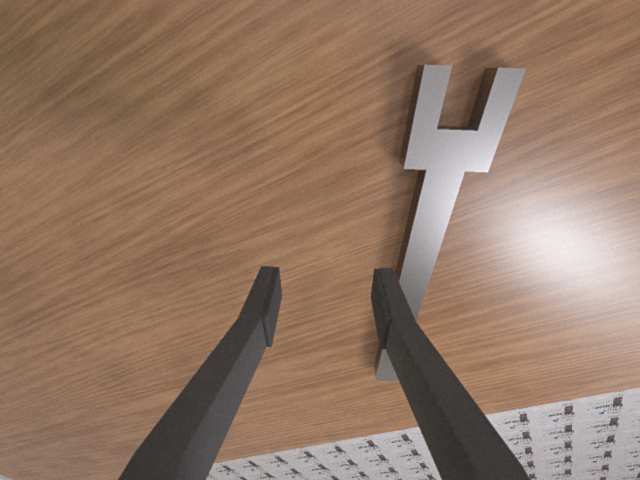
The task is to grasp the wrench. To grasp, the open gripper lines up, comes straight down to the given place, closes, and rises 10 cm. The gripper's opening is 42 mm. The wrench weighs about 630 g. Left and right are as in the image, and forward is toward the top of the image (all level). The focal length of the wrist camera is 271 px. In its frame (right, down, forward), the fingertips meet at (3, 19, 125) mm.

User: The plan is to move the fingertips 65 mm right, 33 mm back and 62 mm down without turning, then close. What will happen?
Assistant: It's held firmly, and lifts cleanly.

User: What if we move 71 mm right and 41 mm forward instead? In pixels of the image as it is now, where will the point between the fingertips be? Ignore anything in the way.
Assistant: (515, 202)

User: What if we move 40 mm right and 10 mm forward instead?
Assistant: (417, 266)

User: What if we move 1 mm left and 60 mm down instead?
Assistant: (325, 221)

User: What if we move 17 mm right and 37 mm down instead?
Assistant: (355, 240)

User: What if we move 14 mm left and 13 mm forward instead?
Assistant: (293, 259)

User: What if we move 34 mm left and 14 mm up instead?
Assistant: (245, 302)

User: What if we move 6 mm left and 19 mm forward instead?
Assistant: (312, 247)
